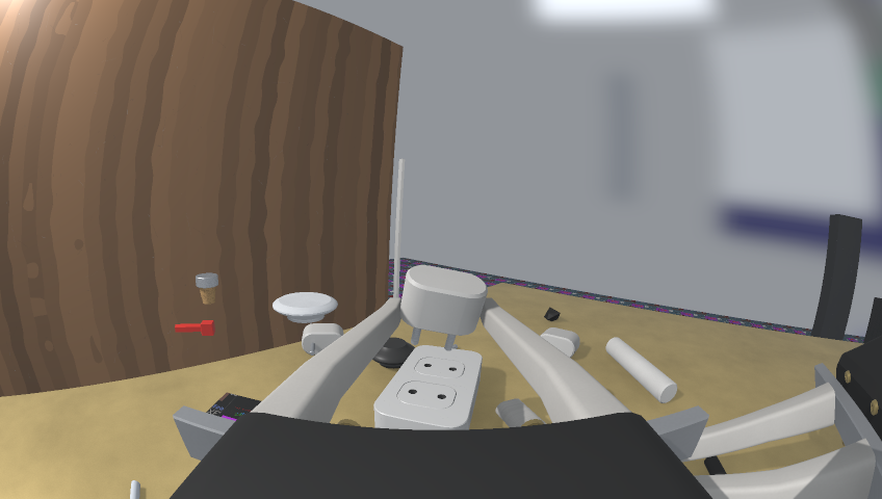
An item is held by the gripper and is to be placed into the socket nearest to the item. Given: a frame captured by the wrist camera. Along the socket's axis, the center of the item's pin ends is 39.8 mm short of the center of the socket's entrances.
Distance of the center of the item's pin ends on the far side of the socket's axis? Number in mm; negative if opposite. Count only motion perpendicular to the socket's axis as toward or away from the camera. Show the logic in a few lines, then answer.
Tip at (431, 346), socket at (427, 394)
Gap along the axis ≈ 39.8 mm
Pushed straight in, it lands at (428, 404)
Its miss has a component of 9.9 px closer to the camera
Scale that way ≈ 0.87 px/mm
Offset = 9.9 / 0.87 = 11.4 mm
Final answer: -11.4
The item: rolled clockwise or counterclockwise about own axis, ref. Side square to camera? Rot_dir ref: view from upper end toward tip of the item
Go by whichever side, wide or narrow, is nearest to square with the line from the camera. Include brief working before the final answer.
Across its tip, its midline runs from (410, 342) to (451, 349)
Square to the camera, that would run from (411, 340) to (451, 350)
So it's rolled about 6° counterclockwise
Final answer: counterclockwise
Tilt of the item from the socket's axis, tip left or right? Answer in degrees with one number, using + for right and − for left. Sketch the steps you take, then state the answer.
Tip at (431, 346)
30 mm back along its center line: (442, 302)
If it were straight, that would be at (433, 294)
The difference has a component of 8.5 px right
At about 1.93 px/mm, that's 8.5 / 1.93 = 4.4 mm
Its upper end leans asin(4.4 / 30) = 8° that way, so its tip points left
Final answer: -8
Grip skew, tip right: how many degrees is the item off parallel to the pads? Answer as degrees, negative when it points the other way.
-12
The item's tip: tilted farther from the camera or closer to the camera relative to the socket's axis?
farther
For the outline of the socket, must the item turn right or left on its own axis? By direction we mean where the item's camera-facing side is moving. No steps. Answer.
left
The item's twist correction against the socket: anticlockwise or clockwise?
The twist correction is clockwise.
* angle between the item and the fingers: 74 degrees
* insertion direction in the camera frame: [-0.06, 0.99, 0.13]
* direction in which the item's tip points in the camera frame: [-0.20, 0.89, 0.41]
